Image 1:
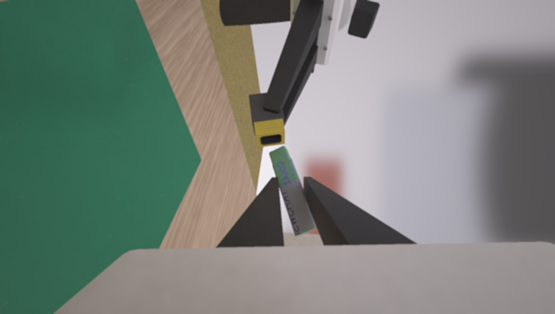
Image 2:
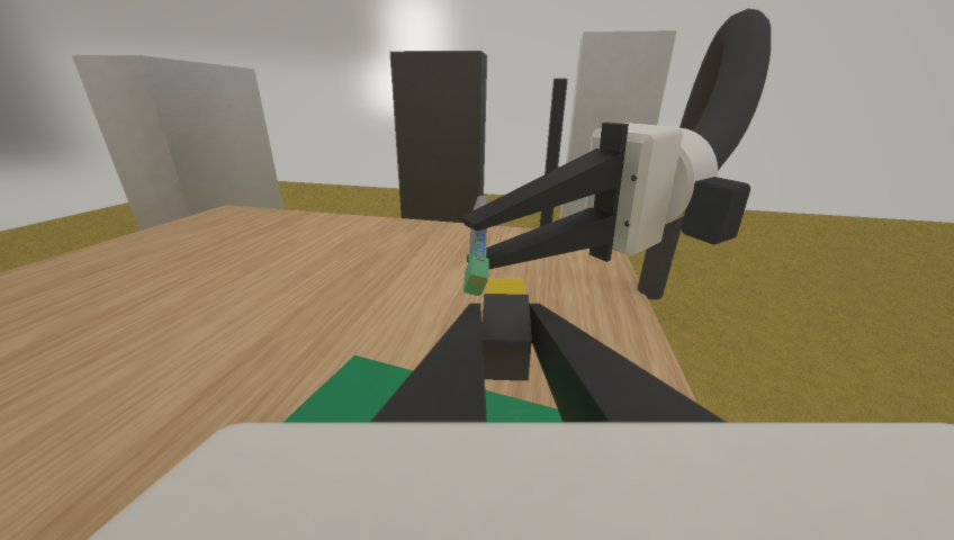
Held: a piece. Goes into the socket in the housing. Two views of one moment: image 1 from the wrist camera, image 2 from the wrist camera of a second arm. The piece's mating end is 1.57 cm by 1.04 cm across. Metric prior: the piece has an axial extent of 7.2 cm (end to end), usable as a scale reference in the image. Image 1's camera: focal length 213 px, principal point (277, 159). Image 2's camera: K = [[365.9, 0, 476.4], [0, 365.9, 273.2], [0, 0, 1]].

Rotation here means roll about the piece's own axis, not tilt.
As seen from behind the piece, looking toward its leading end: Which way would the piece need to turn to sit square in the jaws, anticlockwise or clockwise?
Clockwise
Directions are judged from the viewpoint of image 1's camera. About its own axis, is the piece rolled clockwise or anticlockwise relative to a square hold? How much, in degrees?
Anticlockwise, 21°
